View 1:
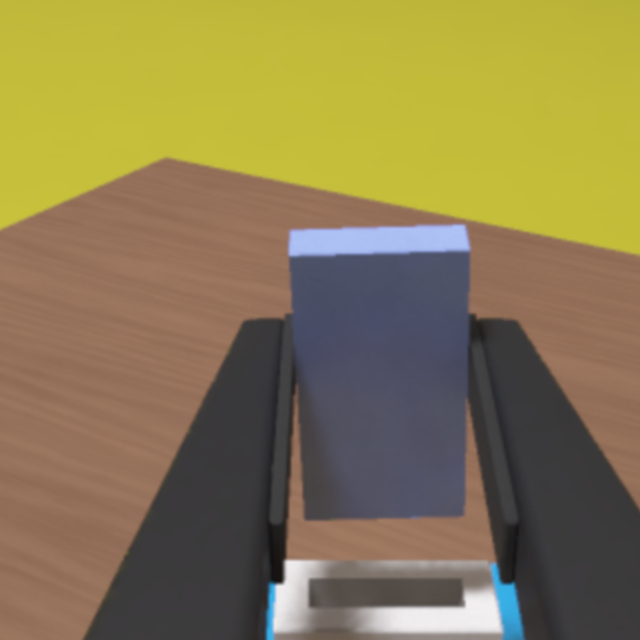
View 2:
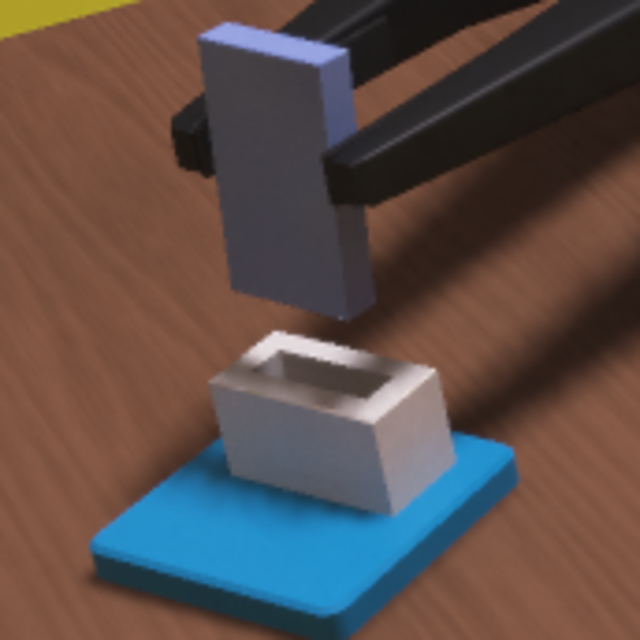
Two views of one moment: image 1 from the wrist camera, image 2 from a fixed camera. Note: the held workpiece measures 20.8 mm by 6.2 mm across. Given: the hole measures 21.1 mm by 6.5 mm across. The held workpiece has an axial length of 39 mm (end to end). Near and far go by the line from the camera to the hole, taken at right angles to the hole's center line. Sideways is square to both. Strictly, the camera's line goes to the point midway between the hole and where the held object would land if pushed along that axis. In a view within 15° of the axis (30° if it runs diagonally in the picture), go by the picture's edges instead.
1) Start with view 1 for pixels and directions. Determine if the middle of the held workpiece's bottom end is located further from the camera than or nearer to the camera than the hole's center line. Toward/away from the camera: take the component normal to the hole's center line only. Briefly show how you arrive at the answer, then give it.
View 1: lower end at (383, 504), hole at (385, 592)
View 2: lower end at (303, 297), hole at (322, 374)
Let g be the gap along the axis, d the offset away from view 1's camera, and s the offset to the right in view 1
s ≈ -0.5 mm
In view 1 it looks 11.3 mm out along the axis: 0.79 g + 0.61 d = 11.3
In view 2 it looks 11.3 mm out along the axis: 0.86 g - 0.34 d + 0.37 s = 11.3
Solving: g = 13.7 mm, d = 0.8 mm
Answer: further
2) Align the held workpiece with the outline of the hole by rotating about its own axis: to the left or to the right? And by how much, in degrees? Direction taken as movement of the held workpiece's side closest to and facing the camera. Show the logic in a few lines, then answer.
Across its lower end, its midline runs from (304, 506) to (462, 502)
Matched to the hole, that would run from (304, 506) to (462, 502)
So it's rolled about 0°
Answer: 0°
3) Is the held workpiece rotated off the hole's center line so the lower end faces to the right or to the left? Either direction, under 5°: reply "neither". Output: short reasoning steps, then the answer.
Lower end at (383, 504)
30 mm back along its center line: (379, 309)
If it were straight, that would be at (387, 297)
The difference has a component of 7.1 px to the left
At about 8.24 px/mm, that's 7.1 / 8.24 = 0.9 mm
Its back end leans asin(0.9 / 30) = 2° that way, so its lower end points to the right
Answer: neither
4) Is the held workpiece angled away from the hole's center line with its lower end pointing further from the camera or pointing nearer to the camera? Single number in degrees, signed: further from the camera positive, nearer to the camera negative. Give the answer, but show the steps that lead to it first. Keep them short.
Lower end at (383, 504)
30 mm back along its center line: (379, 309)
If it were straight, that would be at (387, 297)
The difference has a component of 10.1 px nearer to the camera
At about 3.47 px/mm, that's 10.1 / 3.47 = 2.9 mm
Its back end leans asin(2.9 / 30) = 6° that way, so its lower end points further from the camera
Answer: 6
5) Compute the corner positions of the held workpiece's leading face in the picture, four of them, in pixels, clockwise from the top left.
(305, 492), (460, 487), (464, 517), (304, 522)
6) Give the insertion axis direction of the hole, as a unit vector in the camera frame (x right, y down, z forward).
[0.00, 0.92, 0.40]
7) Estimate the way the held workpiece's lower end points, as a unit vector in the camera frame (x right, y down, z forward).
[0.03, 0.87, 0.49]
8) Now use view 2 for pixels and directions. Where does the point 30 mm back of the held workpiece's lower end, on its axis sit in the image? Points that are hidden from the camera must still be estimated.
(280, 106)
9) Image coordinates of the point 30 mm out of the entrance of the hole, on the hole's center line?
(281, 195)
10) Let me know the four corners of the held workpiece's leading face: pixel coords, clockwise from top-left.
(231, 291), (259, 274), (375, 304), (348, 322)
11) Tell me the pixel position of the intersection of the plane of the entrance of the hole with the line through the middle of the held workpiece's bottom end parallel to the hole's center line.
(321, 377)
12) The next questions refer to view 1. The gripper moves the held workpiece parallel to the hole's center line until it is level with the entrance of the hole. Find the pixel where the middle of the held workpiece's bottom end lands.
(382, 589)
